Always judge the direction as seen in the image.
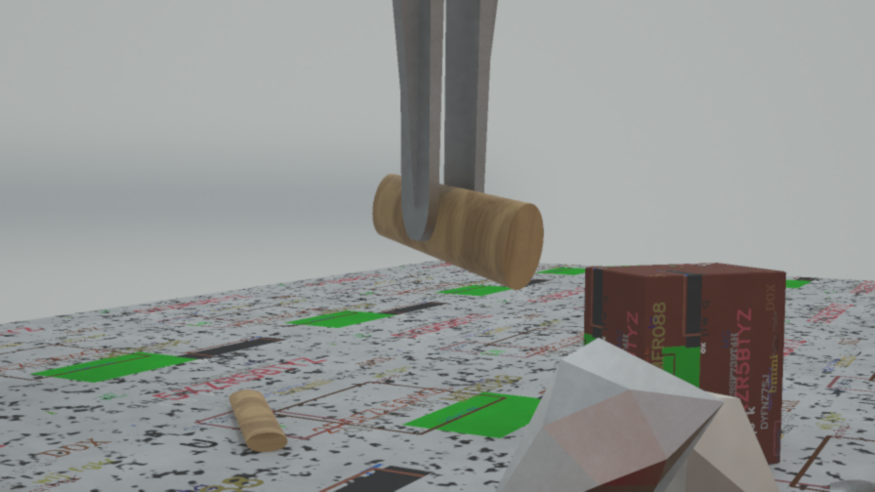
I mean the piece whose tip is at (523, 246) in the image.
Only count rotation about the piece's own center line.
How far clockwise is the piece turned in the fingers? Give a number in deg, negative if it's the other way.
+9
